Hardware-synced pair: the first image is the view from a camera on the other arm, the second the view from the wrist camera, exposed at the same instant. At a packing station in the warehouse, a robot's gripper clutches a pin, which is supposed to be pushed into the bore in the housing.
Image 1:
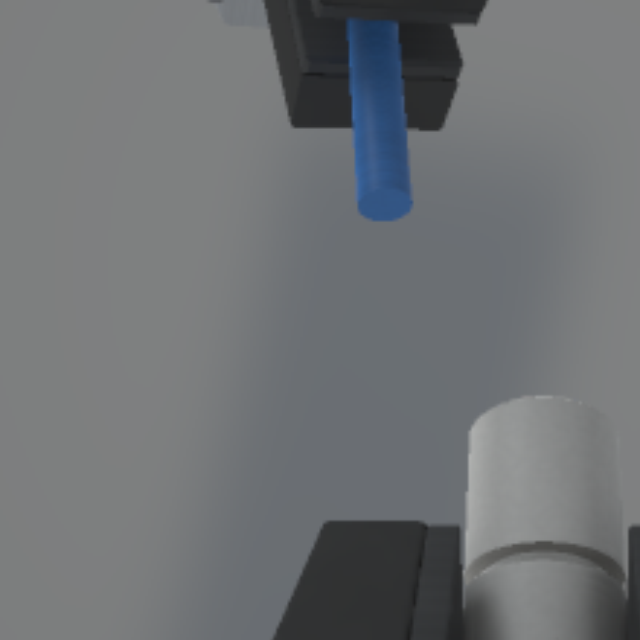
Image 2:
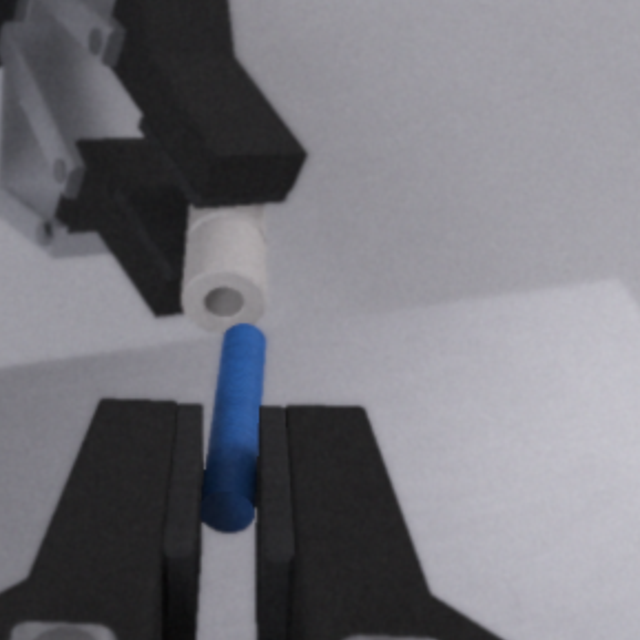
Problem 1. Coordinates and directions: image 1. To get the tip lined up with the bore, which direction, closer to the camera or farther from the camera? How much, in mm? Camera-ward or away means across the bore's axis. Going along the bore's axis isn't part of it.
0.6 mm farther
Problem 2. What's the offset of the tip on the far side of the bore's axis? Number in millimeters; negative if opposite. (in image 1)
-0.6
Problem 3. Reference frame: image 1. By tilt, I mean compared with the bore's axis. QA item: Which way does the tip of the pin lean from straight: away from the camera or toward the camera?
The tip leans 5.0° away from the camera.
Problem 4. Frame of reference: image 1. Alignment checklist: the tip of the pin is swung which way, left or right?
right
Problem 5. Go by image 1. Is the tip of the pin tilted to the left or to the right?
The tip is tilted to the right.
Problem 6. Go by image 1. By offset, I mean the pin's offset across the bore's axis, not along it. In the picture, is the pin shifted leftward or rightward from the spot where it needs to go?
It's shifted leftward.
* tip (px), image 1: (384, 205)
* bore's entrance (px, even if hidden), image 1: (544, 434)
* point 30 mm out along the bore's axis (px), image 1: (543, 170)
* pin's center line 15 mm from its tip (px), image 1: (376, 85)
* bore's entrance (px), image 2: (224, 303)
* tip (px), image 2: (244, 342)
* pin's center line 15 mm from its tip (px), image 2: (235, 424)
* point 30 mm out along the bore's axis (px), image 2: (218, 466)
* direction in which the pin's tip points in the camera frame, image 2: [0.10, -0.44, 0.89]
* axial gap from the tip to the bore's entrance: 24.0 mm
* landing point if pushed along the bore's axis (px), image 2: (245, 221)
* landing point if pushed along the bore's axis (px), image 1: (363, 423)
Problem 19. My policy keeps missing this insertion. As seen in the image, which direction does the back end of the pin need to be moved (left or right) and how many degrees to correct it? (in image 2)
Right, 3.2 degrees
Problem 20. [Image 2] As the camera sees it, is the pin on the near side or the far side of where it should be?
the near side
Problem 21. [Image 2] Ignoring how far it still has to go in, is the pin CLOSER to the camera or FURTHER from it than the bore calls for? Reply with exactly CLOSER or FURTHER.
CLOSER
